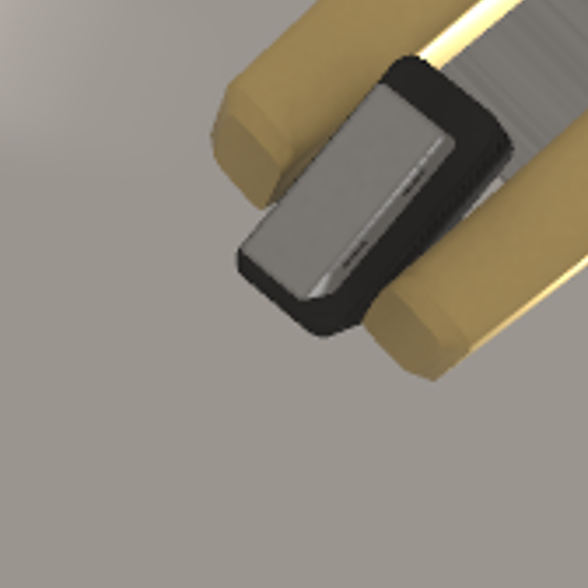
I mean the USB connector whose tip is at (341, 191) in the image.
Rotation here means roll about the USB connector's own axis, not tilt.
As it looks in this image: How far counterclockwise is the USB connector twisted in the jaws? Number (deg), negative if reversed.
8
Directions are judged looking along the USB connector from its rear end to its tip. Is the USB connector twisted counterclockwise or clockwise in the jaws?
Clockwise
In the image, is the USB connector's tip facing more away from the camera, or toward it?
Toward
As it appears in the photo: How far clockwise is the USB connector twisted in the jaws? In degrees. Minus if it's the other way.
-8
